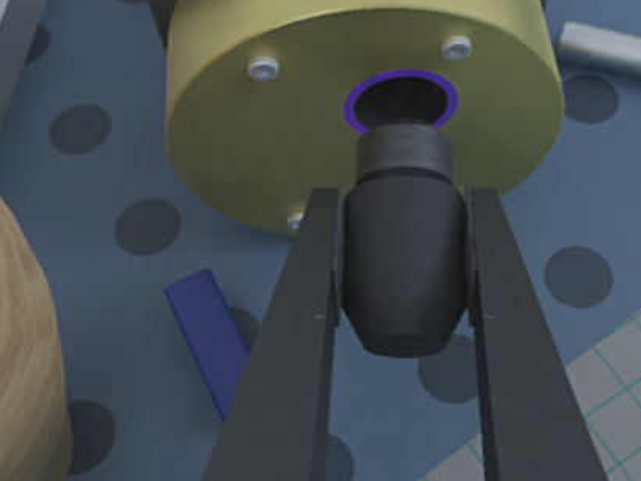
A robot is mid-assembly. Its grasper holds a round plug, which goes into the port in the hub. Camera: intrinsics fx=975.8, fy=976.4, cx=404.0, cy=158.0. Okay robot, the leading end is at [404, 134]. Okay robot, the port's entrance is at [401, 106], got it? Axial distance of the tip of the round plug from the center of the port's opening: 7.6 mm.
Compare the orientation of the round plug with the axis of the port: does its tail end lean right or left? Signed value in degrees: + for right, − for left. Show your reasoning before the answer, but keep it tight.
Leading end at [404, 134]
30 mm back along its center line: [404, 285]
If it were straight, that would be at [424, 276]
The difference has a component of 20.8 px left
At about 5.78 px/mm, that's 20.8 / 5.78 = 3.6 mm
Its tail end leans asin(3.6 / 30) = 7° that way, so its leading end points right
So: -7
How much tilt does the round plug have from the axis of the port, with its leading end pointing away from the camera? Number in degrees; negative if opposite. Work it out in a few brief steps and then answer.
If it were straight, the round plug would be seen about 55° from end-on
It's seen about 61° from end-on
Its tail end leans 61 - 55 = 6° away from the camera, so its leading end points towards the camera
So: -6
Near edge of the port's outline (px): [396, 76]
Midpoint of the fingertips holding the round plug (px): [404, 210]
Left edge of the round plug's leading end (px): [370, 135]
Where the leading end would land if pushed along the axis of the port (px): [400, 102]
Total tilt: 9°
